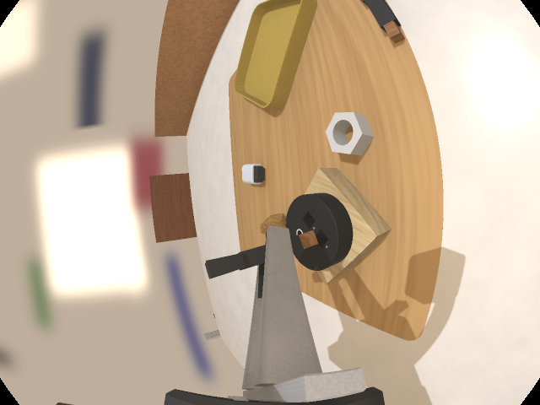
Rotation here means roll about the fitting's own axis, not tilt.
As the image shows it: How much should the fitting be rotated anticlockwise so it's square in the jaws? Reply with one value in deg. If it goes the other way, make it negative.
31
